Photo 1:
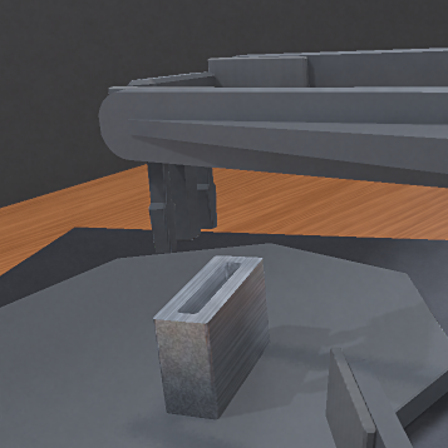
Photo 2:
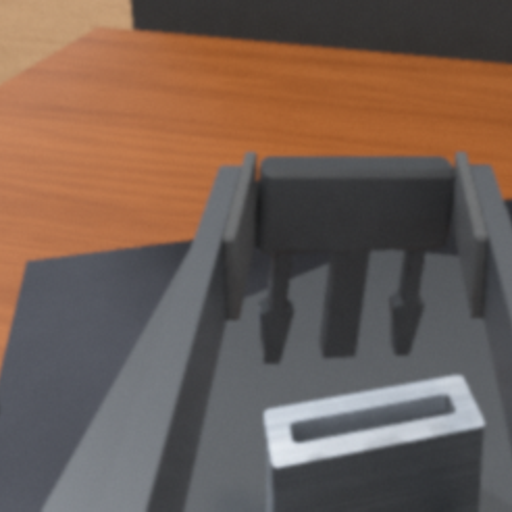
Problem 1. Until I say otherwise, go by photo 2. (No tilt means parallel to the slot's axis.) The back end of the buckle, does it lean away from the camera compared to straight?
Yes
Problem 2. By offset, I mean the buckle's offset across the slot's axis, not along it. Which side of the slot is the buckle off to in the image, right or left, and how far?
Left, 6.8 mm
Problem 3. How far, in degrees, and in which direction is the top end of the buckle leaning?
7° to the right
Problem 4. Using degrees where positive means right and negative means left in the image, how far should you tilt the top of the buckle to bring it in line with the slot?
-7°
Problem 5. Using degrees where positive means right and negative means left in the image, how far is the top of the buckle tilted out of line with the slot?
7°
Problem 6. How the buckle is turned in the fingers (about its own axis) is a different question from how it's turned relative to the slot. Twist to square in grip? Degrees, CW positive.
+13°
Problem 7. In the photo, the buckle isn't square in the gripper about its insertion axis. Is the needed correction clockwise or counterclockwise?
Clockwise
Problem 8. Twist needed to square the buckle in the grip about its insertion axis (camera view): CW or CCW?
CW
